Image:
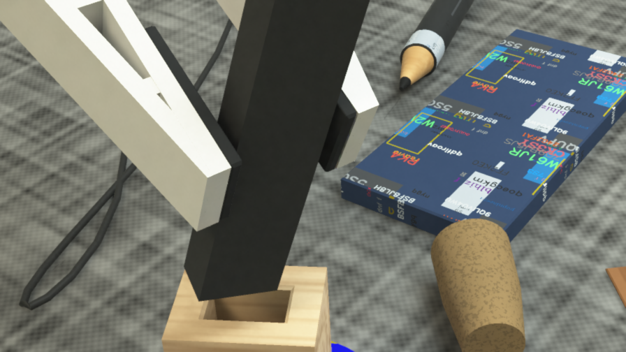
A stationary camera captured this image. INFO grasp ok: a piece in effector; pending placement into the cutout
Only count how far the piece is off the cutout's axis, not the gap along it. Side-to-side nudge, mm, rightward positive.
2.8 mm

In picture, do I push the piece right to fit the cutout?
Yes

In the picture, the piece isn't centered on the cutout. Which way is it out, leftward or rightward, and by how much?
Leftward, 2.8 mm

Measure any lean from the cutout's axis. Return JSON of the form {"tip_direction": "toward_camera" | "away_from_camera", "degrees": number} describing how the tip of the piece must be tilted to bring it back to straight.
{"tip_direction": "toward_camera", "degrees": 6}

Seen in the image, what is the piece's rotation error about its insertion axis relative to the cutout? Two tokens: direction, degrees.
anticlockwise 30

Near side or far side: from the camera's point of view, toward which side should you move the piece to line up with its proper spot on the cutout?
Far side

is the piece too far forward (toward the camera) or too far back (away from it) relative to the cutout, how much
too far forward, 5.7 mm

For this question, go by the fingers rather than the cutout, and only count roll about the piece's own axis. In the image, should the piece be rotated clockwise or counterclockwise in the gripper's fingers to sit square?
counterclockwise

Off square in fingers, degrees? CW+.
+11°

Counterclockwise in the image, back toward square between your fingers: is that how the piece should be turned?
Yes

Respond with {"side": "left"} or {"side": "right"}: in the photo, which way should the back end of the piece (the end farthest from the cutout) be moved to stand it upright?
{"side": "left"}
